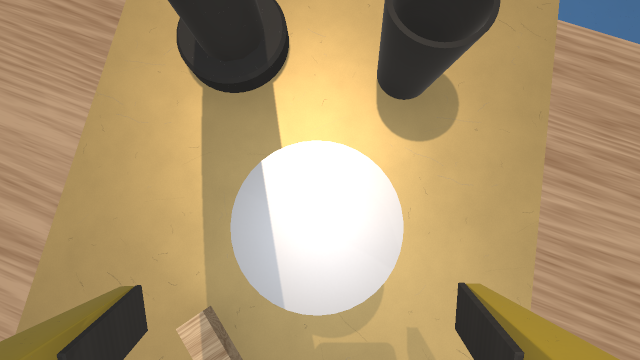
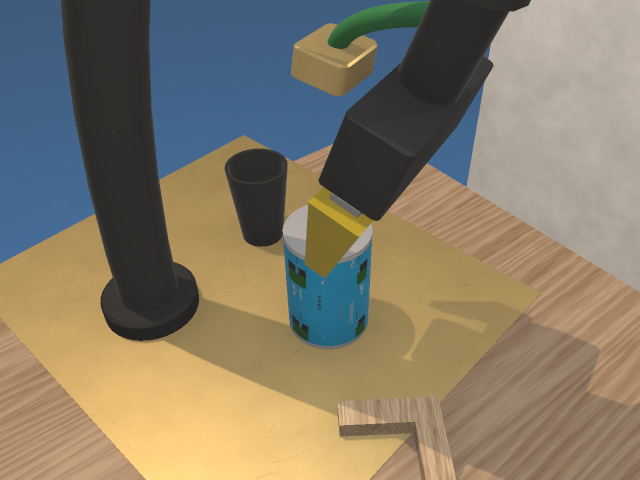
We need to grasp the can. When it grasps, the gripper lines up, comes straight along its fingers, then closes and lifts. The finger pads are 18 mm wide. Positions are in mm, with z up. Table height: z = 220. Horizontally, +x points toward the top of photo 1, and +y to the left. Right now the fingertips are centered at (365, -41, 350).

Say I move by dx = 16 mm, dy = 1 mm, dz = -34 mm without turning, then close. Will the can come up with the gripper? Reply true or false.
true

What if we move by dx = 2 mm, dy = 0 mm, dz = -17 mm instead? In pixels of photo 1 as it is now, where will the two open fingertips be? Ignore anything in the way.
(169, 291) and (438, 289)

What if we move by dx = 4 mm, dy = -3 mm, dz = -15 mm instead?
(176, 289) and (447, 286)

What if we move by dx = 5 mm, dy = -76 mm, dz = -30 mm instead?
(353, 280) and (601, 277)

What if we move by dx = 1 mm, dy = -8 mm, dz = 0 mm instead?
(168, 303) and (478, 301)
